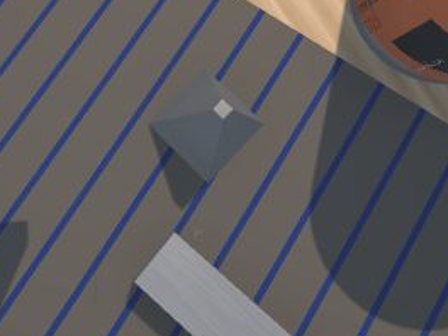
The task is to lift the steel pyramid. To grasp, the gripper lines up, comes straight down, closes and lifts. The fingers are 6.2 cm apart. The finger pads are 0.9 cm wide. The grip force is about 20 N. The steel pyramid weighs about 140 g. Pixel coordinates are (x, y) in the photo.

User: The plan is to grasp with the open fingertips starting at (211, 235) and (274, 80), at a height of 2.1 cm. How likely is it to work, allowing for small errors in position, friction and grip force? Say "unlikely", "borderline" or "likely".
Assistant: unlikely
